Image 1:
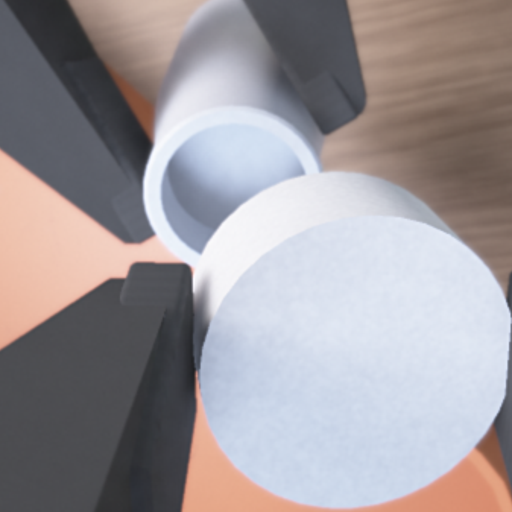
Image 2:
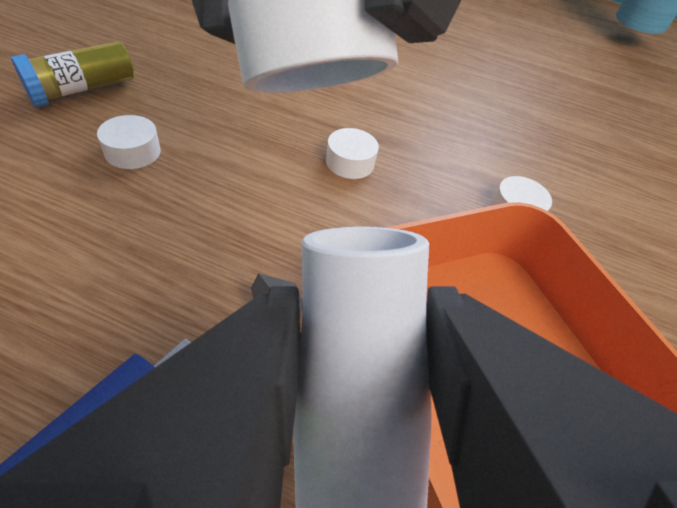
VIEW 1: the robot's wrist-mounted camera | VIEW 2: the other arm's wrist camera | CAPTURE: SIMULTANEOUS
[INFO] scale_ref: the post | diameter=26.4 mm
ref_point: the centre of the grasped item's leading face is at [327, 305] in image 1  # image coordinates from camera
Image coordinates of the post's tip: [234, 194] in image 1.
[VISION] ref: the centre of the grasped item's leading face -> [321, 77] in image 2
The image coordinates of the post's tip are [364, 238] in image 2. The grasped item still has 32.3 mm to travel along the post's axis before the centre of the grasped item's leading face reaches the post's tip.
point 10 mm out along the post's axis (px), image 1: [232, 220]
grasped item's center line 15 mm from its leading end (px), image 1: [360, 367]
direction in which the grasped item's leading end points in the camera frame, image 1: [-0.16, -0.28, 0.95]
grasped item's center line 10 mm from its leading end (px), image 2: [313, 25]
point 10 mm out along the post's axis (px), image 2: [365, 190]
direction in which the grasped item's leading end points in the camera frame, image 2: [0.15, 0.97, 0.21]
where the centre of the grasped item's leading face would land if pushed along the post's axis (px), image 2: [322, 231]
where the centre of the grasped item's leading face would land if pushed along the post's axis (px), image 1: [313, 204]

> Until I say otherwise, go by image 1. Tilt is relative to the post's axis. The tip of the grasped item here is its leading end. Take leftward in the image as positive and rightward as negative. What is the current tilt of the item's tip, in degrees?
8.7°

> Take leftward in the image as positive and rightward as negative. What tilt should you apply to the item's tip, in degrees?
-8.7°

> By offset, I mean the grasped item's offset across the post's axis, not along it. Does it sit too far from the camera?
Yes.

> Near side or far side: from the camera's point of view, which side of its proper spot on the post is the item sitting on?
Far side

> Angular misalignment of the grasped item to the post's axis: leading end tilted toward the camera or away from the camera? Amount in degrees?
away, 2.4°

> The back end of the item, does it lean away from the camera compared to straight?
No

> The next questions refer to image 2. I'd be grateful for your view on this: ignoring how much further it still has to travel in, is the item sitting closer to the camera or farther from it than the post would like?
farther
